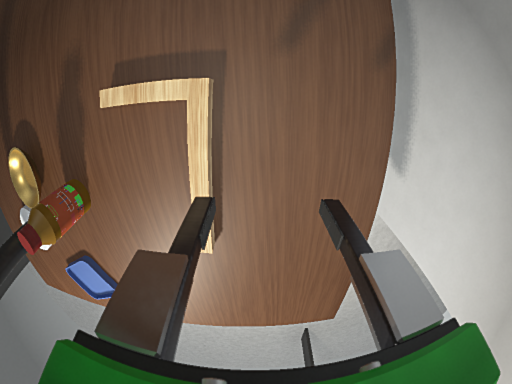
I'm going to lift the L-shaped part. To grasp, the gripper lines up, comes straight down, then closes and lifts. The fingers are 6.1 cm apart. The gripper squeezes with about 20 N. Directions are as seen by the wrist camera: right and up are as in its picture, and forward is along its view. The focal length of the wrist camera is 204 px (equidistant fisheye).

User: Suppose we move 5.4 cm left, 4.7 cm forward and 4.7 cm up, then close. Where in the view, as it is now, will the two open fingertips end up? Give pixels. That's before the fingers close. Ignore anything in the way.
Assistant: (166, 145) and (236, 144)

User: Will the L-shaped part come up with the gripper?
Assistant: Yes

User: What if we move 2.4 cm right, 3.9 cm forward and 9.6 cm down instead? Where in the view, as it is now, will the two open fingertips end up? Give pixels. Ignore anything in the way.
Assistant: (256, 311) and (324, 307)

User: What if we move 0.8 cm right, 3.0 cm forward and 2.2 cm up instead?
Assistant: (234, 170) and (317, 172)
